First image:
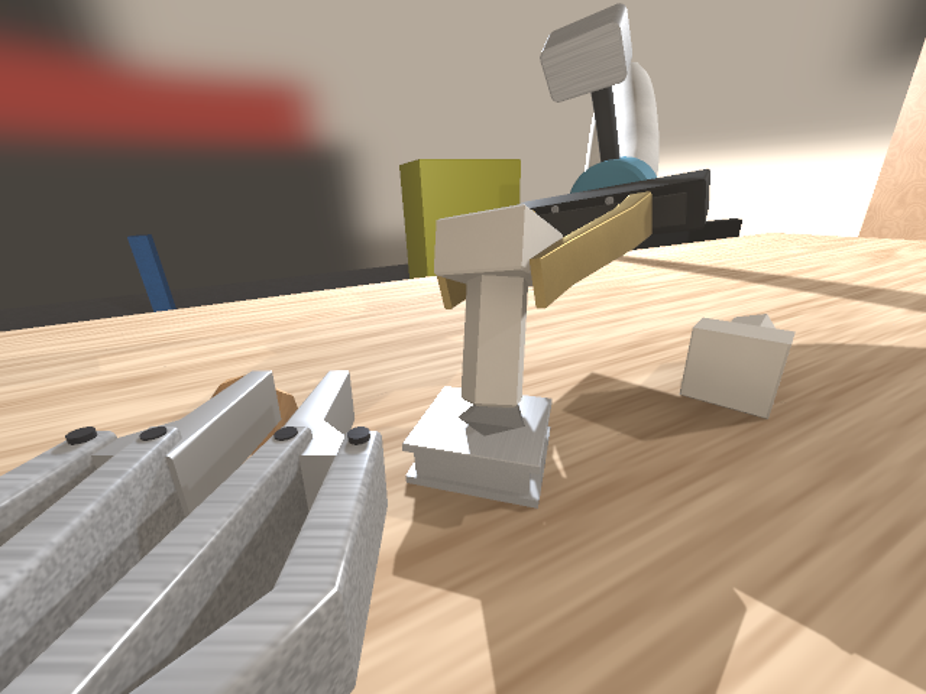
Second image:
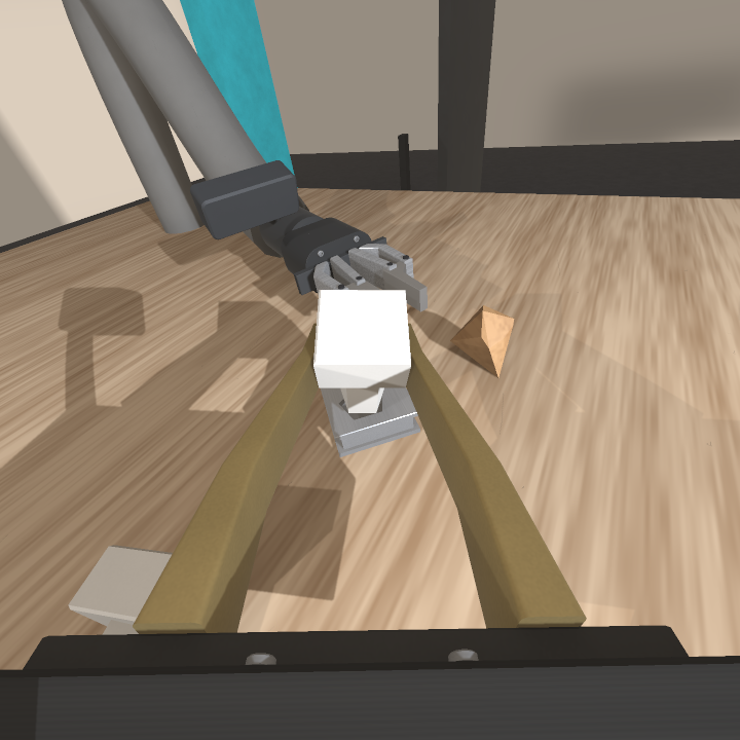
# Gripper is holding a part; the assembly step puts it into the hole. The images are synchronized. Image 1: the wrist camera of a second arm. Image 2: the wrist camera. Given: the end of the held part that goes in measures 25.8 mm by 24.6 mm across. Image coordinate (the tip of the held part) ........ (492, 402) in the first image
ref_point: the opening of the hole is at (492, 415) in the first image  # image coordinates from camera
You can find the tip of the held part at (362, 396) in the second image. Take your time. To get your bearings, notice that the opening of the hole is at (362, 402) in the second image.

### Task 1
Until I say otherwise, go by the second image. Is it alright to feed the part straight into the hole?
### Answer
Not yet. Swing the part's upper end 4° to the left and 22° further from the camera, pivoting on its tip. Twist it 17° anticlockwise, as seen from its upper end. Shift the part 0.9 mm further from the camera. Then guide it straight in.
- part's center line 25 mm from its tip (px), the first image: (495, 342)
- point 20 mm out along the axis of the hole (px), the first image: (492, 372)
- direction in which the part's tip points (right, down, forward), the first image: [-0.05, 1.00, 0.01]
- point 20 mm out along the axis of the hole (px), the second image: (358, 377)
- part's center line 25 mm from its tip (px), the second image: (362, 377)
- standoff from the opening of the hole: 5.5 mm
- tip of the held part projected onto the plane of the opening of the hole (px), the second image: (363, 402)
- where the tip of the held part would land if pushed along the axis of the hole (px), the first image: (492, 414)
